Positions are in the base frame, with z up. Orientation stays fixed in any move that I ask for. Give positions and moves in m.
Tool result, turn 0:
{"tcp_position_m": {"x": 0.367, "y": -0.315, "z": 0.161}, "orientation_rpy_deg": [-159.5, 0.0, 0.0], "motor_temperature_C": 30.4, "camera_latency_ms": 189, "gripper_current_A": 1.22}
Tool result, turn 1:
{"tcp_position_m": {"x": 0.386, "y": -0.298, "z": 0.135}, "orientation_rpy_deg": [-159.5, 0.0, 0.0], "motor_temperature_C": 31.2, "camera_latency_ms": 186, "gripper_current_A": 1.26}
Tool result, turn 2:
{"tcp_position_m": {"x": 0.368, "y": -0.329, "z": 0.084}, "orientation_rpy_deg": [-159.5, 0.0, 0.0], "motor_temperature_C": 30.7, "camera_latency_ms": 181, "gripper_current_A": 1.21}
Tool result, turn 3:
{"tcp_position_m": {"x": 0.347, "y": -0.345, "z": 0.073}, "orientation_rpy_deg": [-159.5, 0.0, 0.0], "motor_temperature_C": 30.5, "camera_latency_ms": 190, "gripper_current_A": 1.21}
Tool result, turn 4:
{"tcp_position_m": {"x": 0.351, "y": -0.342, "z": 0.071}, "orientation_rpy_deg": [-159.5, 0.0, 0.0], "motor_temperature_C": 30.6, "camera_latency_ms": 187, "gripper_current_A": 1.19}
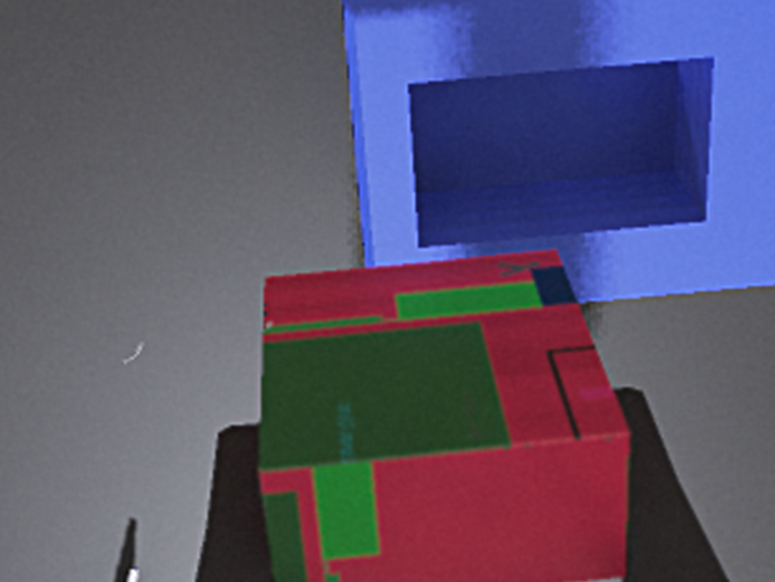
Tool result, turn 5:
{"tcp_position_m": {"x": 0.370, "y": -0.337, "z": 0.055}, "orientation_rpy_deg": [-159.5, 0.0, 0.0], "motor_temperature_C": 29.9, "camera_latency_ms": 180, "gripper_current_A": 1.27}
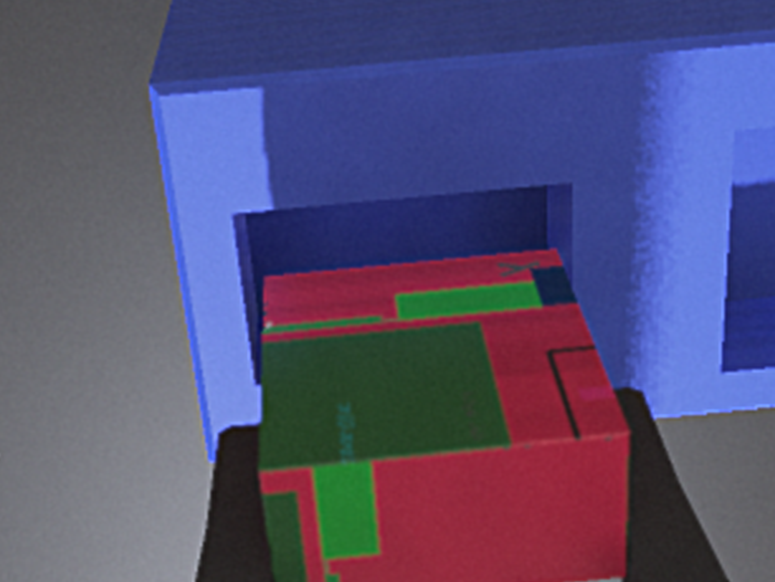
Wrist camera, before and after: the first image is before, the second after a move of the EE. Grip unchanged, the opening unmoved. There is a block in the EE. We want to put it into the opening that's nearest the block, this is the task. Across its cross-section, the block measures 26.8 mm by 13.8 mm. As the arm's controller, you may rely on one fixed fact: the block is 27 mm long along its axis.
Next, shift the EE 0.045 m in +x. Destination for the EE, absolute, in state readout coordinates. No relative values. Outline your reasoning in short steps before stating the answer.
Now at {"x": 0.370, "y": -0.337, "z": 0.055}
Move by {"x": 0.045, "y": 0.000, "z": 0.000}
x: 0.370 + 0.045 = 0.415
y: -0.337 + 0.000 = -0.337
z: 0.055 + 0.000 = 0.055
Answer: {"x": 0.415, "y": -0.337, "z": 0.055}
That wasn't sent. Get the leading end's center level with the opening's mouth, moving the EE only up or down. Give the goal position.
{"x": 0.370, "y": -0.337, "z": 0.046}
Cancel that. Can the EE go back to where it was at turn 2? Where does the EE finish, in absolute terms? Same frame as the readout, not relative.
{"x": 0.368, "y": -0.329, "z": 0.084}
